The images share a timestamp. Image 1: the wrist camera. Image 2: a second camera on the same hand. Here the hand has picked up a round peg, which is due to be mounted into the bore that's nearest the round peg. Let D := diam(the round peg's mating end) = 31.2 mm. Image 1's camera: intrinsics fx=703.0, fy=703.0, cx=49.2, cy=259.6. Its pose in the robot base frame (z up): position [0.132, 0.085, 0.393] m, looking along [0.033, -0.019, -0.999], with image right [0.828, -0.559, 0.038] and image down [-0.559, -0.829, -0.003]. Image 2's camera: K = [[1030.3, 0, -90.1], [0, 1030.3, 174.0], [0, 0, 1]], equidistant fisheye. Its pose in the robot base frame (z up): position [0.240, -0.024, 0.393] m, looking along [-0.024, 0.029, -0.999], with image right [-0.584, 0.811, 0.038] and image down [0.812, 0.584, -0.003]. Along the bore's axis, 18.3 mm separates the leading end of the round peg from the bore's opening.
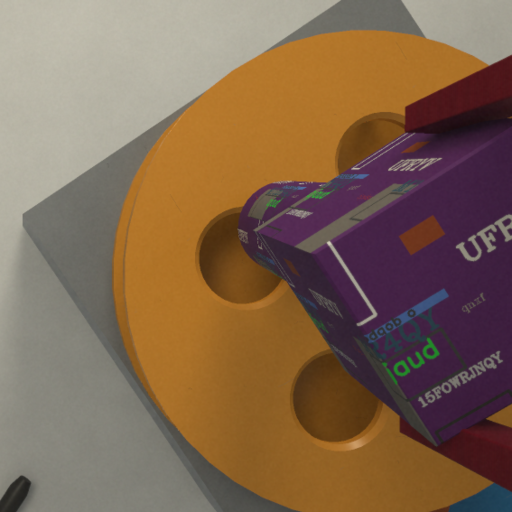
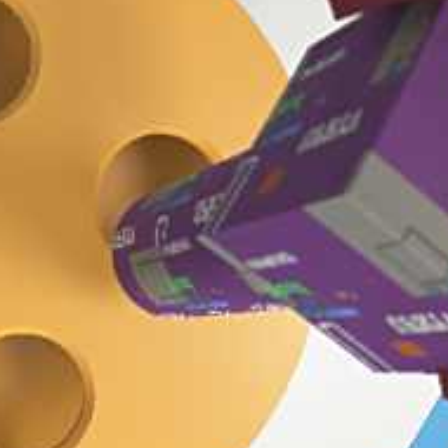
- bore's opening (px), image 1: (246, 258)
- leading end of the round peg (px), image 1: (284, 226)
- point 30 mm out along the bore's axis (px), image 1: (275, 257)
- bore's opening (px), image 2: (164, 199)
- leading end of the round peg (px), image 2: (173, 253)
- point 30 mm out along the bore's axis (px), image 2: (201, 201)
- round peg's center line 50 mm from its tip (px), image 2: (262, 230)
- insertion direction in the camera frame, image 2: [-0.04, 0.00, 1.00]
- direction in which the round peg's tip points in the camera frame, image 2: [-0.11, 0.16, 0.98]
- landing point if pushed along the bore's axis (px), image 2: (152, 248)
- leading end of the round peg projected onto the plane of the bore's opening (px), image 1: (265, 229)
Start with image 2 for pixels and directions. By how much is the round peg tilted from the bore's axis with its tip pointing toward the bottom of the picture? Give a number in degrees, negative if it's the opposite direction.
10
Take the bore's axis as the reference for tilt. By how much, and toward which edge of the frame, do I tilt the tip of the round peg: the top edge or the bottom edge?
10° toward the top edge
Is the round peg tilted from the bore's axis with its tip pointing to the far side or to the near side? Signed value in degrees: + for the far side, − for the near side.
-2
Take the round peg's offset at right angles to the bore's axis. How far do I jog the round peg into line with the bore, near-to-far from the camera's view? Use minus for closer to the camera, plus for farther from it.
+1.0 mm
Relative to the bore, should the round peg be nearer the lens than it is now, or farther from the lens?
Farther
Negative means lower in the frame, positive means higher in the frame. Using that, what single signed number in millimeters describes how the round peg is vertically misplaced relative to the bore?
-13.0 mm
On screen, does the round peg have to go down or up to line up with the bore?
Up
